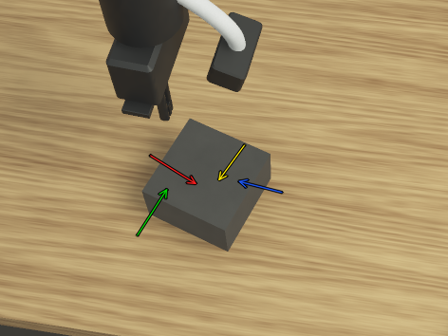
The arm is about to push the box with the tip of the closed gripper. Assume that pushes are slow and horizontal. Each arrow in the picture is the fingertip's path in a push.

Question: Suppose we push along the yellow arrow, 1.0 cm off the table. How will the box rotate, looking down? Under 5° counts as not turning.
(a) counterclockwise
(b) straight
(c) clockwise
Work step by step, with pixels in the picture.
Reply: The push goes from (244, 145) to (219, 179).
In the picture, it goes mostly down.
The center of mass is at (208, 184). Projected to the push's height, it's at (209, 191).
The push's line passes through the center of mass.
Pushing down, through the center of mass, slides it with almost no turn.
Answer: b
